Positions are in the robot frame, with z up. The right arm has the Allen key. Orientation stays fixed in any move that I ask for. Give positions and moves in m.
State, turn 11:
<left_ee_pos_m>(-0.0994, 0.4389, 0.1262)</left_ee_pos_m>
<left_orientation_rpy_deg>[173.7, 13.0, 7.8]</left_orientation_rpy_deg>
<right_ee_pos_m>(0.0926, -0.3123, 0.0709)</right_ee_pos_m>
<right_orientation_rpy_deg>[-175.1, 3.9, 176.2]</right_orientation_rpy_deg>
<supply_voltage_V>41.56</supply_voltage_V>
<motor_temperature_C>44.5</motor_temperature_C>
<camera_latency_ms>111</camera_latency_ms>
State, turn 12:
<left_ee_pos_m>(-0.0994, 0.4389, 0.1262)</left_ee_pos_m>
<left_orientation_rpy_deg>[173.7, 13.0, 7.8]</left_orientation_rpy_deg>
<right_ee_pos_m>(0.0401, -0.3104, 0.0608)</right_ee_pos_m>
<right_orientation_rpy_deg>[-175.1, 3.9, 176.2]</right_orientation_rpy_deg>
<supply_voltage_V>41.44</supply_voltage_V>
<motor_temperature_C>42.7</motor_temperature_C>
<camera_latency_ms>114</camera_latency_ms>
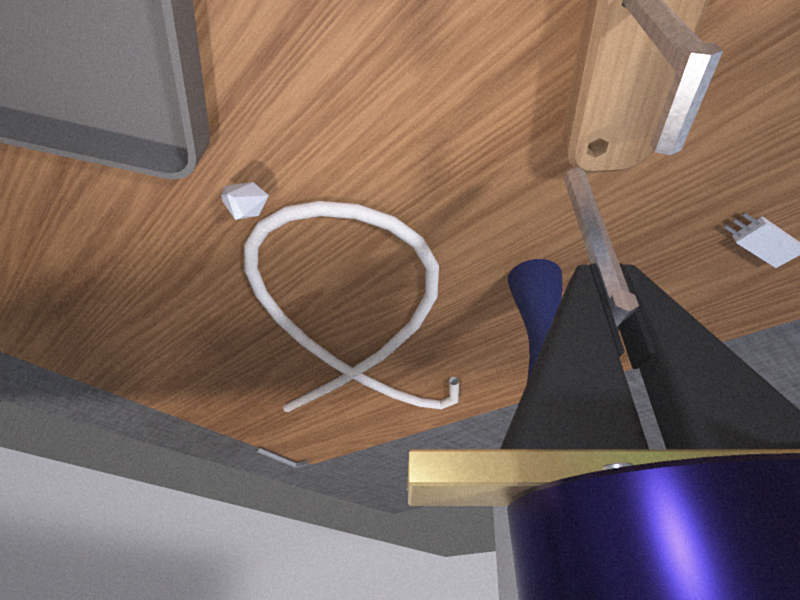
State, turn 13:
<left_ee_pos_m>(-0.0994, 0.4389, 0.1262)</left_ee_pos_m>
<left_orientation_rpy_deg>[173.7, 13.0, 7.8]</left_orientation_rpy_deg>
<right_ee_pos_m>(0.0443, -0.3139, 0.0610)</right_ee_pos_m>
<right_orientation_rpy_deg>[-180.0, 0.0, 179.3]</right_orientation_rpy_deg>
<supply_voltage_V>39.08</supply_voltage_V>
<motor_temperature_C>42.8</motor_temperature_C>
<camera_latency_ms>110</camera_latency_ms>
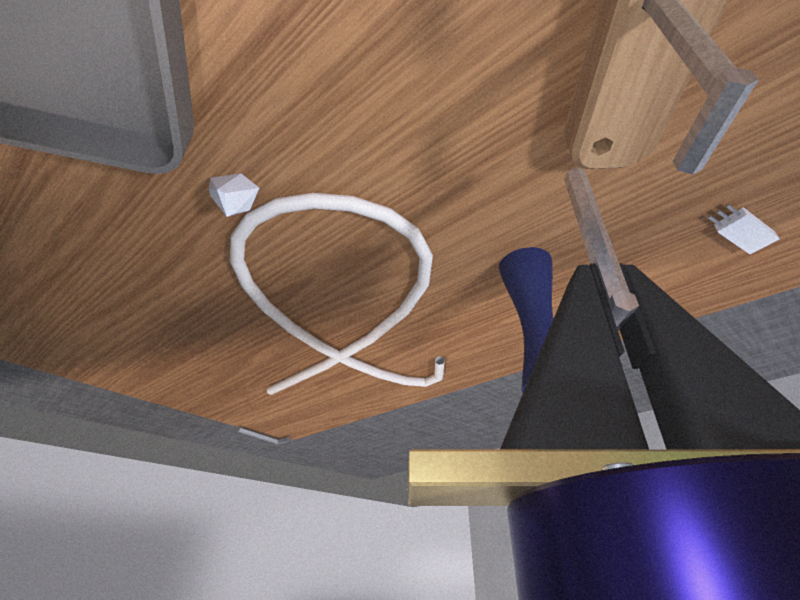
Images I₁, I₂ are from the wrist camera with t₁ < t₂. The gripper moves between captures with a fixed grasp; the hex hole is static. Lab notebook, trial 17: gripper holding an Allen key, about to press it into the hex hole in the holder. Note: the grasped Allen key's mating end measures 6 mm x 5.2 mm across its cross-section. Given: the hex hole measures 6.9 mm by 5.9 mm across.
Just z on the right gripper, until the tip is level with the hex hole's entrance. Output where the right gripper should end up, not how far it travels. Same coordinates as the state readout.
(0.0443, -0.3139, 0.0471)
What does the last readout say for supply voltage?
39.08 V
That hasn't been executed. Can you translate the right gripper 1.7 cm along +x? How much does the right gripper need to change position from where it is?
(0.0170, 0.0000, 0.0000)
